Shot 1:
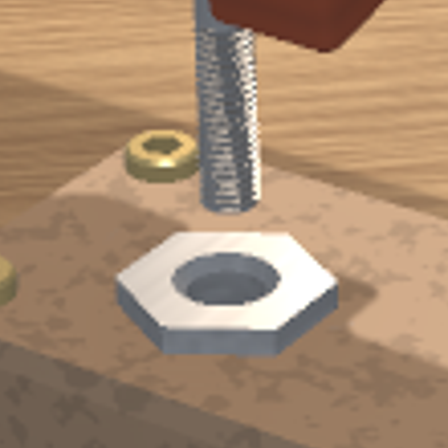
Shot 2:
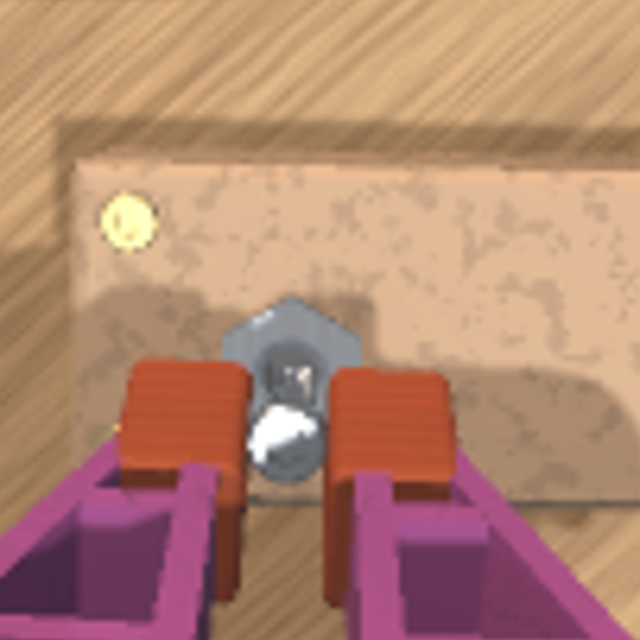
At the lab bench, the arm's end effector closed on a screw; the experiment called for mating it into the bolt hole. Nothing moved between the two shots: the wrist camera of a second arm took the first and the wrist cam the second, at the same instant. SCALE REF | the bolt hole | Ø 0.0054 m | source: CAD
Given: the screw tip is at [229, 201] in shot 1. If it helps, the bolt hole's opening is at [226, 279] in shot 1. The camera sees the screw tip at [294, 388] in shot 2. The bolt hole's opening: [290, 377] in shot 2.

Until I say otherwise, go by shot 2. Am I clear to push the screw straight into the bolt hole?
Yes. It's lined up and straight, so slide it straight in.
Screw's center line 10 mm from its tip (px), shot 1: [225, 62]
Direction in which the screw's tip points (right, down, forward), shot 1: [0.01, 0.81, 0.58]
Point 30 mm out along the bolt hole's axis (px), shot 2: [285, 442]
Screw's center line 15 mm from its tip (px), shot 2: [290, 419]
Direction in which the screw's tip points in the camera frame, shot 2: [0.02, -0.05, 1.00]
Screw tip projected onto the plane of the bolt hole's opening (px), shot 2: [294, 377]
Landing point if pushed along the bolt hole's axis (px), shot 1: [231, 280]
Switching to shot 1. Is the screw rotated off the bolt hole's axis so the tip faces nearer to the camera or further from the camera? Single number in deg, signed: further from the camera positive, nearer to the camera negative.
0
